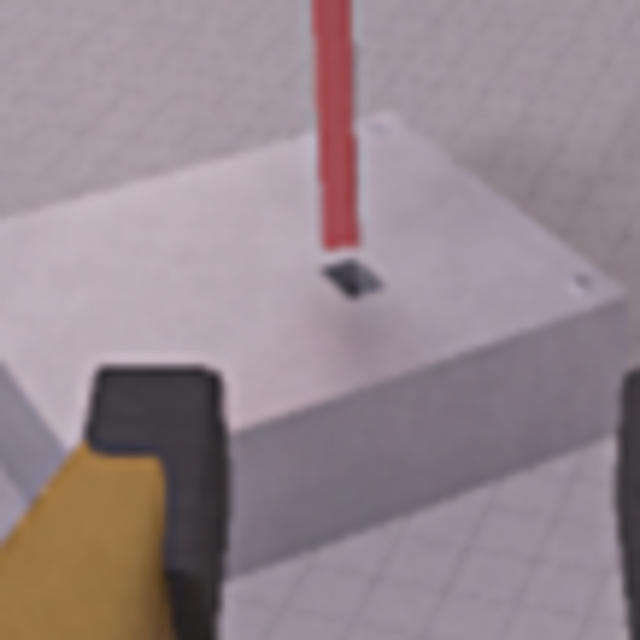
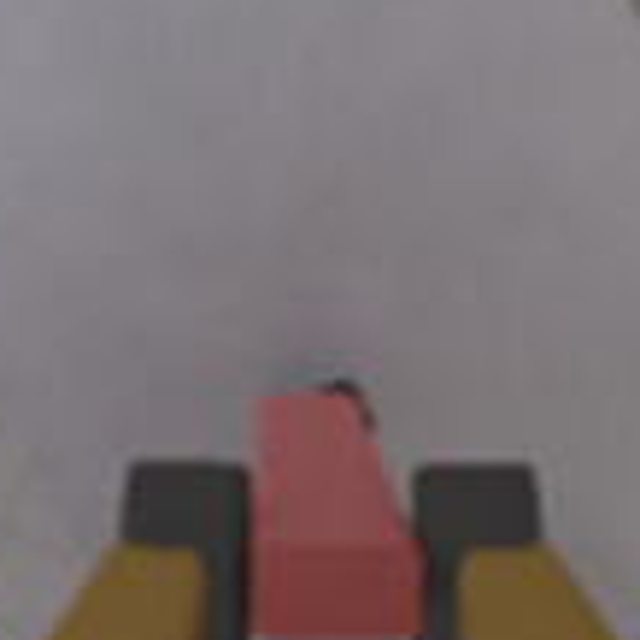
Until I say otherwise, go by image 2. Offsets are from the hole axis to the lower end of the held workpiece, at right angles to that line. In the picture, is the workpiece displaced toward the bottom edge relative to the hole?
No

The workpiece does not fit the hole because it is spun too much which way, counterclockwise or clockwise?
clockwise

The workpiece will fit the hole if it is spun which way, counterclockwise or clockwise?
counterclockwise

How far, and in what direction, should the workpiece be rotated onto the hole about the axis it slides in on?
28 degrees counterclockwise

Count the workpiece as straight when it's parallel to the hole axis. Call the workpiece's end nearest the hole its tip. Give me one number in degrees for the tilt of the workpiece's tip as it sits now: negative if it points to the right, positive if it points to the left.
+2°
